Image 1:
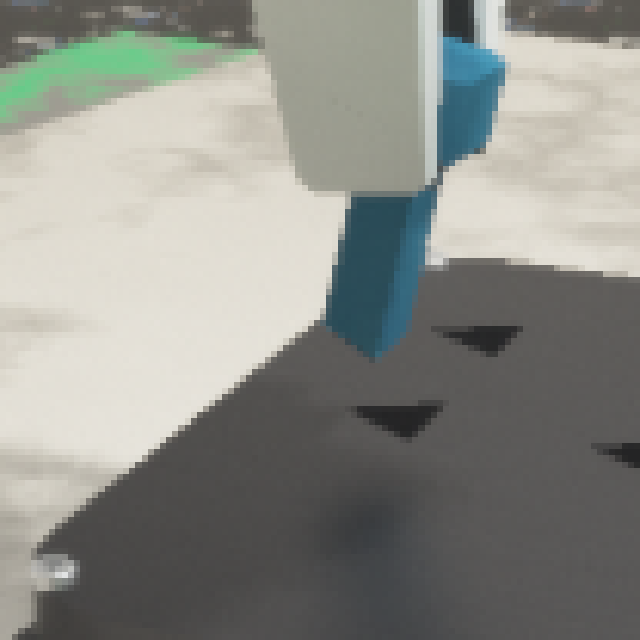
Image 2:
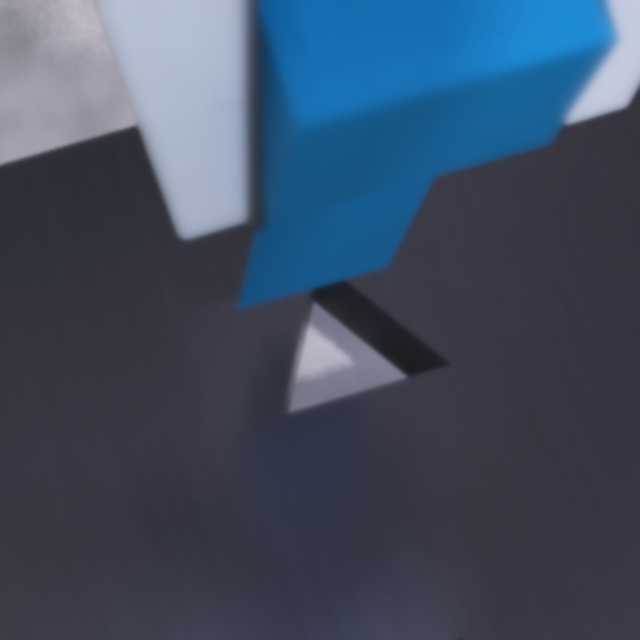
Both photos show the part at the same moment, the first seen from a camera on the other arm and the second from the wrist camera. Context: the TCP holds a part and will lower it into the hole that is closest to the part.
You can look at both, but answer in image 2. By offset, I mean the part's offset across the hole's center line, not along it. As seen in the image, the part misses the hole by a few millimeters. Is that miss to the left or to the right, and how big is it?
To the left, 4 mm

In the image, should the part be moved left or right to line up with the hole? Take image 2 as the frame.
Right

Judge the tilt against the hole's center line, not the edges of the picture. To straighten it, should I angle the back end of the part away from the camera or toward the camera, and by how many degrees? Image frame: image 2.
Away from the camera, 10 degrees

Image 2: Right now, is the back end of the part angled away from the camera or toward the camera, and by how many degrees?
Toward the camera, 10 degrees

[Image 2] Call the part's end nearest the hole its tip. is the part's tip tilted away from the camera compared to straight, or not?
yes

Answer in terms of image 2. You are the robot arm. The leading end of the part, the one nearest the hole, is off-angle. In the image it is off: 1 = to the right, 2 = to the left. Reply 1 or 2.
2

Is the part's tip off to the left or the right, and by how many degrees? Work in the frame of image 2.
The left, 6°

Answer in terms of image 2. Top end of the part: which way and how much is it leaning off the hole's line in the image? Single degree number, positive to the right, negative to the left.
6°

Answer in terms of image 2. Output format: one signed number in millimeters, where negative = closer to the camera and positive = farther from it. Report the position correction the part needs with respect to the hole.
-1

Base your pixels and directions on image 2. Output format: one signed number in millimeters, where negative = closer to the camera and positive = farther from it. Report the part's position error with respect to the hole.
1
